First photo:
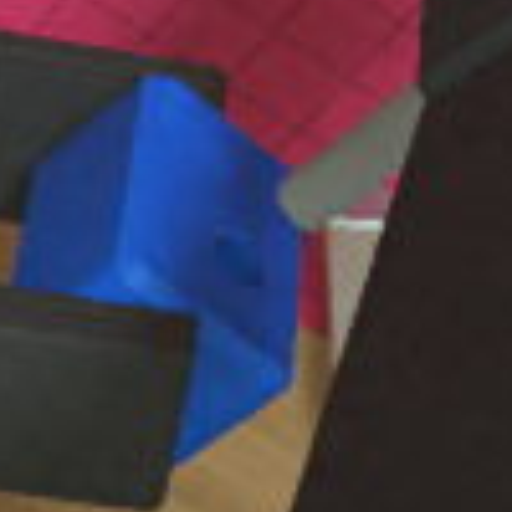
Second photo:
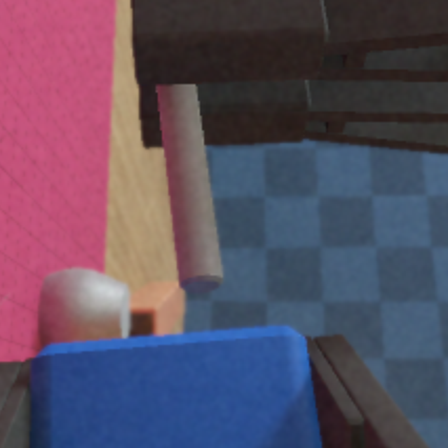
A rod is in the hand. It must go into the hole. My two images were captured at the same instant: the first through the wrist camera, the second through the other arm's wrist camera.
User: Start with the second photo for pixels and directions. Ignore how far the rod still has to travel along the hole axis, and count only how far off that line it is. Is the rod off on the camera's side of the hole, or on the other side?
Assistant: the camera's side

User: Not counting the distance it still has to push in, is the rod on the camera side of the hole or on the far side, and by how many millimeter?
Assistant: On the camera side, 0.9 mm.

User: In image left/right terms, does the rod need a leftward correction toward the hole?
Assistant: Yes

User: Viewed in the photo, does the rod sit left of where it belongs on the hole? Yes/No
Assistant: No

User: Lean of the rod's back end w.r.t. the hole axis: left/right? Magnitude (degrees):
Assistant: Left, 2°

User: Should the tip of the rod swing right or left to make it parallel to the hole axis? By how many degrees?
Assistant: Left, 2°
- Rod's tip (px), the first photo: [296, 208]
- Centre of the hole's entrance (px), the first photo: [239, 258]
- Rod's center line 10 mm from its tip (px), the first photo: [382, 143]
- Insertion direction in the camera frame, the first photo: [-0.73, 0.55, 0.40]
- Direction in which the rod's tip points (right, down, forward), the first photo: [-0.73, 0.57, 0.38]
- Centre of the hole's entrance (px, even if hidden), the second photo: [202, 357]
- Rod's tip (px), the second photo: [201, 287]
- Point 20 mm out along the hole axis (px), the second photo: [188, 197]
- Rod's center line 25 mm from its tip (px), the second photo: [178, 105]
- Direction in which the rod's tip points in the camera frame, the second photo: [0.12, 0.88, -0.45]
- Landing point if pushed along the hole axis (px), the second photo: [208, 355]
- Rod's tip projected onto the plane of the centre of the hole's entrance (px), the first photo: [230, 257]
